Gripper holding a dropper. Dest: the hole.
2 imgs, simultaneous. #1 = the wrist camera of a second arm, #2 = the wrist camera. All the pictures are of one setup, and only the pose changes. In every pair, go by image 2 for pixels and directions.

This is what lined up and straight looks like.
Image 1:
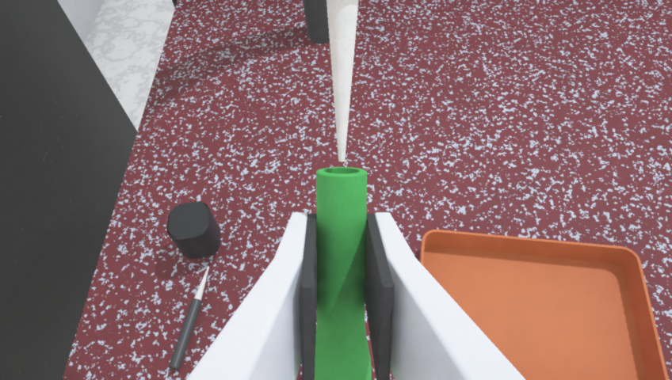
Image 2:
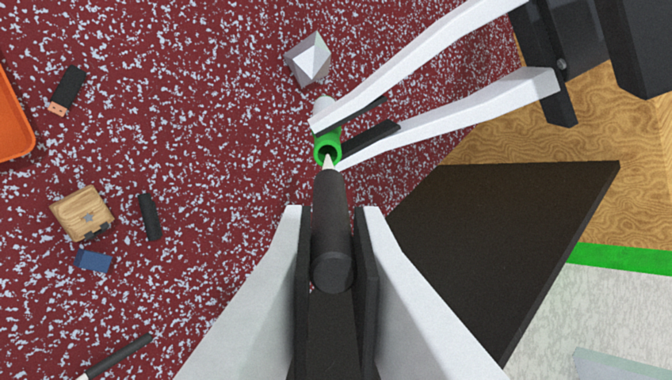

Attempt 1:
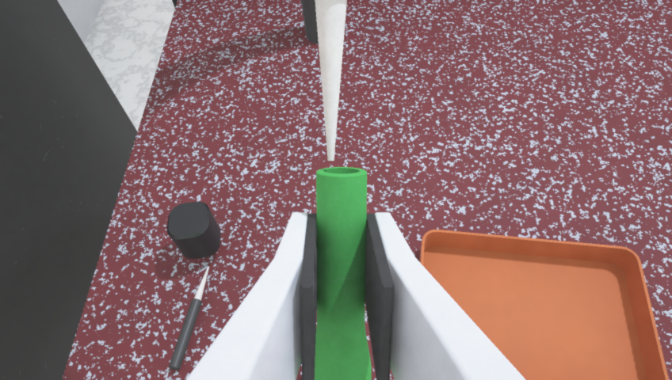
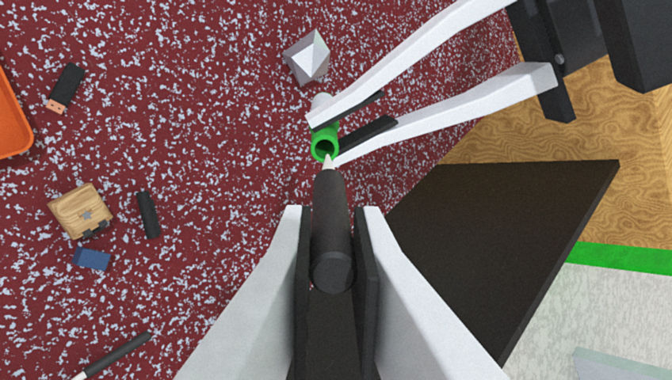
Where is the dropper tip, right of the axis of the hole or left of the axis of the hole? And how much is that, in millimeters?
right, 1 mm
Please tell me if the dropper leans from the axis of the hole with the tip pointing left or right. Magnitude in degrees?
0 degrees
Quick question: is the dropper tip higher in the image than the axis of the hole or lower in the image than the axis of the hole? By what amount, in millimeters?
lower, 2 mm
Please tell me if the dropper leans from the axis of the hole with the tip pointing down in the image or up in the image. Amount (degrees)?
0 degrees
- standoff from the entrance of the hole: 3 mm

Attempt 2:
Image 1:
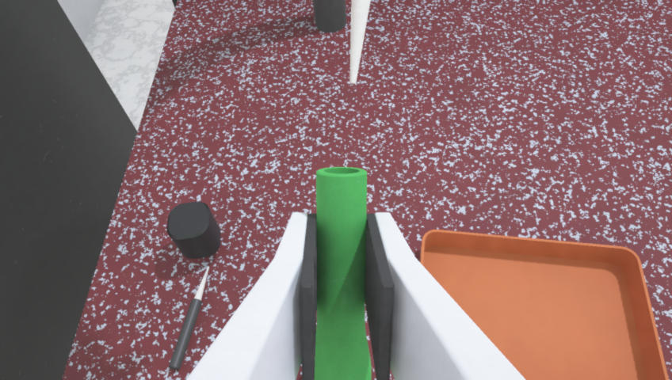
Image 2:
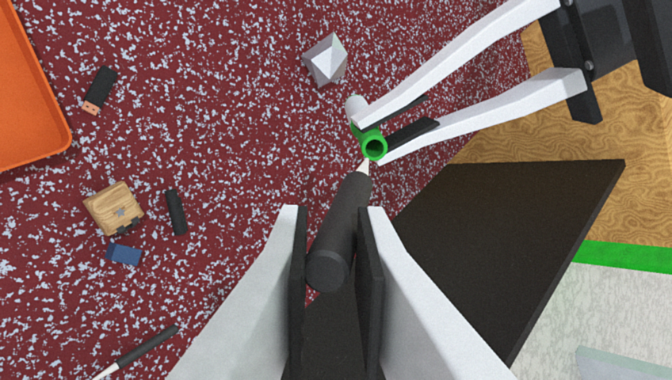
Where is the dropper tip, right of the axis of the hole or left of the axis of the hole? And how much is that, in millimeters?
left, 6 mm
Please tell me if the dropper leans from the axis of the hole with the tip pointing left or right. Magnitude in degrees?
right, 10 degrees
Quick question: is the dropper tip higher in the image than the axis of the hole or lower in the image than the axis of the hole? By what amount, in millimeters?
0 mm
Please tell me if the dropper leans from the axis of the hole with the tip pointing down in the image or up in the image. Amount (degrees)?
down, 1 degree
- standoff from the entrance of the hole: 21 mm
